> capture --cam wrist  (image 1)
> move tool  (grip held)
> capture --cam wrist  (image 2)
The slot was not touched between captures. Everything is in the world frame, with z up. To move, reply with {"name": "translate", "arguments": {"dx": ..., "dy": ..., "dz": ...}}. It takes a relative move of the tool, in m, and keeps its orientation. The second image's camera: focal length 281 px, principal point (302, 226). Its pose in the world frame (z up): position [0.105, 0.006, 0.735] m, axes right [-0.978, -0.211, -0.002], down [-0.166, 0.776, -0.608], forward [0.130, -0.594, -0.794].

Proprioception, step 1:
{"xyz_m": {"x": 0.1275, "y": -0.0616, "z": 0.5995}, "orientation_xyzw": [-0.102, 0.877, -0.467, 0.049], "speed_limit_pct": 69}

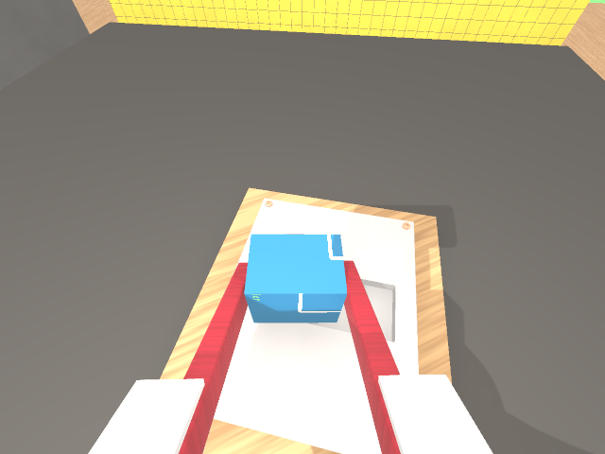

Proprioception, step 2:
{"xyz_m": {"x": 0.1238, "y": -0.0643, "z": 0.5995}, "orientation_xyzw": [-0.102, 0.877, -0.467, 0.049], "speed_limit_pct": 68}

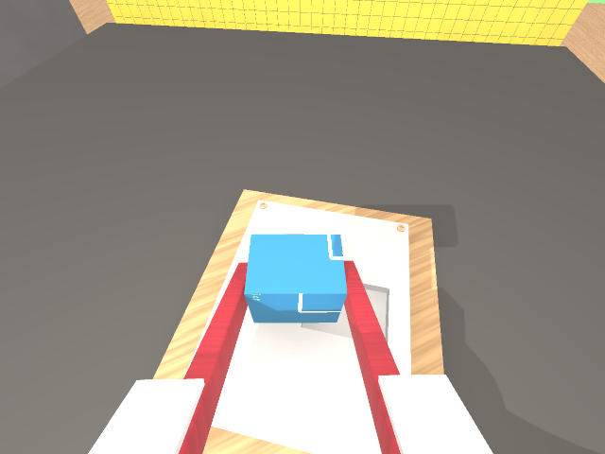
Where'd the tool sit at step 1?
{"x": 0.1275, "y": -0.0616, "z": 0.5995}

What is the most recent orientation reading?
[-0.102, 0.877, -0.467, 0.049]

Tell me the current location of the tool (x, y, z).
{"x": 0.1238, "y": -0.0643, "z": 0.5995}

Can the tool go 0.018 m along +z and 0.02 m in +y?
{"name": "translate", "arguments": {"dx": 0.0000, "dy": 0.0200, "dz": 0.0180}}
